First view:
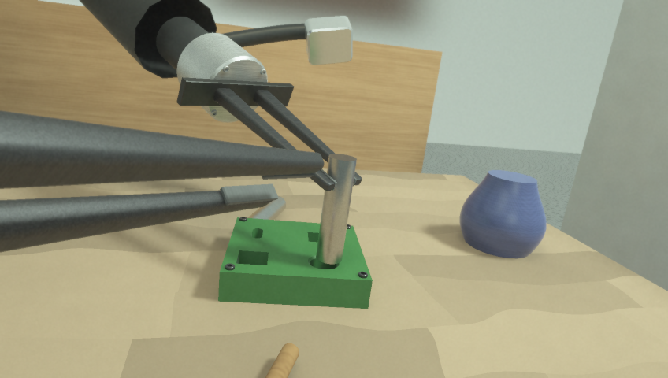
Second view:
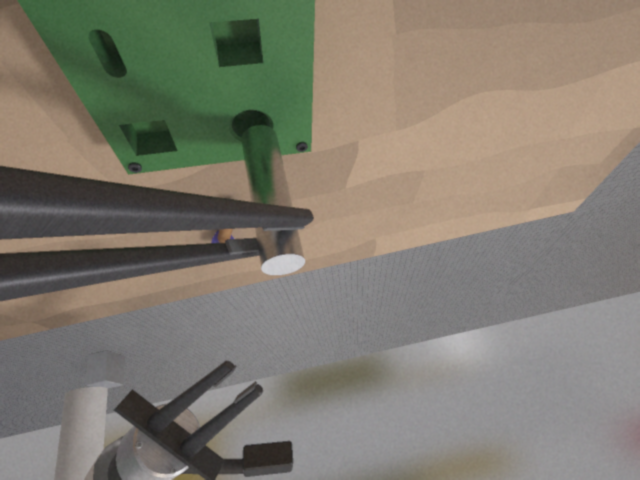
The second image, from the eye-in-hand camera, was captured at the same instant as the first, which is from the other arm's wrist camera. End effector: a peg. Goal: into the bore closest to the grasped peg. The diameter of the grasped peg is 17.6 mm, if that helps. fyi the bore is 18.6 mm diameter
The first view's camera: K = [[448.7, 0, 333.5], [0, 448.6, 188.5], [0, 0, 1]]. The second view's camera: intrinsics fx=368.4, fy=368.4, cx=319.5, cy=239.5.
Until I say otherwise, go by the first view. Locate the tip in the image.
(328, 258)
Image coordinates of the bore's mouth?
(323, 262)
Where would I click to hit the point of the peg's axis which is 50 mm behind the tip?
(338, 187)
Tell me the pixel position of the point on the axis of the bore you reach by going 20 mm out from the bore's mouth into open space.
(326, 234)
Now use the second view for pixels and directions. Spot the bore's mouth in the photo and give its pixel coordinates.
(251, 127)
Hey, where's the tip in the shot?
(259, 139)
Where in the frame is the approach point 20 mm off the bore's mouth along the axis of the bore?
(256, 157)
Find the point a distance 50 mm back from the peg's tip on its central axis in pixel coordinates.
(275, 224)
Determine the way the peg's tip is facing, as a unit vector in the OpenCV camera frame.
[-0.22, -0.85, 0.48]
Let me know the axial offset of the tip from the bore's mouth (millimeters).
5.0 mm
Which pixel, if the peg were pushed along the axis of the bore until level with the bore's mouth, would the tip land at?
(258, 131)
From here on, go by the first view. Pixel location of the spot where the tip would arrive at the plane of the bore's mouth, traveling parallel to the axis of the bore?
(328, 264)
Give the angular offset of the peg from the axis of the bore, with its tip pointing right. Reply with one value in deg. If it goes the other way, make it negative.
-1
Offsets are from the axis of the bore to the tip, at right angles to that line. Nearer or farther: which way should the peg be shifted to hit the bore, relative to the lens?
Farther
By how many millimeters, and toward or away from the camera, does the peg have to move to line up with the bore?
3.1 mm away from the camera.
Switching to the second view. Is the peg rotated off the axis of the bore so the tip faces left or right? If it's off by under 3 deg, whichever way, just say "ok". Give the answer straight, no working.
ok
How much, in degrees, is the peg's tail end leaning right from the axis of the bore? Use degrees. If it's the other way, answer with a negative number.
1
